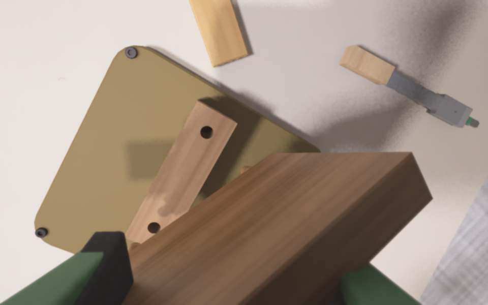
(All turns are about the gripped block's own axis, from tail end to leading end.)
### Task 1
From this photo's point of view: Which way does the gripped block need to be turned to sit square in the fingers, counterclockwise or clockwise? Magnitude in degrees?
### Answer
clockwise, 31°

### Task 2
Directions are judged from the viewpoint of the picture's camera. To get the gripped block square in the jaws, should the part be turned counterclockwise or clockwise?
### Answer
clockwise
